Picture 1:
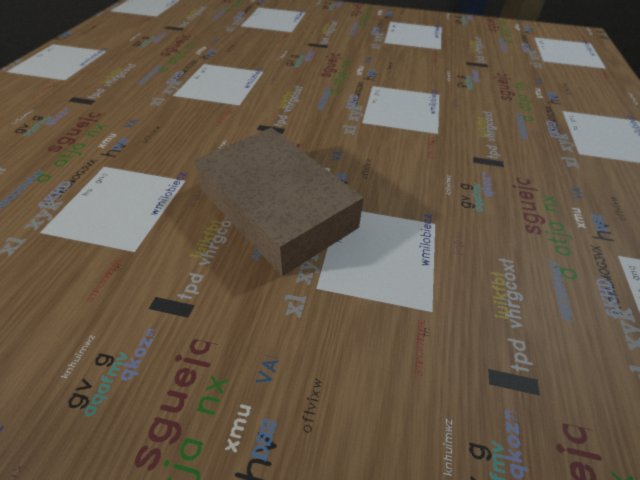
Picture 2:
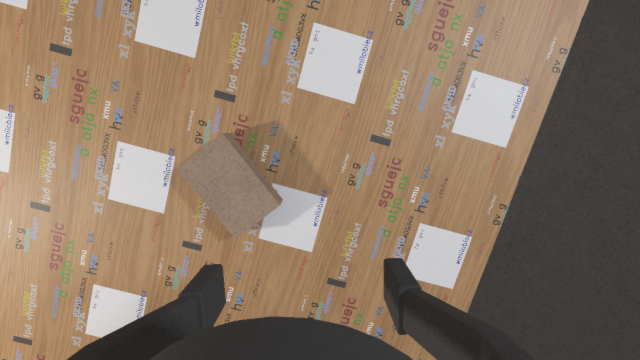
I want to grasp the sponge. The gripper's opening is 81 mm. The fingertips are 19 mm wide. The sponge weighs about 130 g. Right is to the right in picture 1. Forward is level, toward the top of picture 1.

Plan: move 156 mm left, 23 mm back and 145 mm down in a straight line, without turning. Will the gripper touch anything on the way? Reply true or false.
false
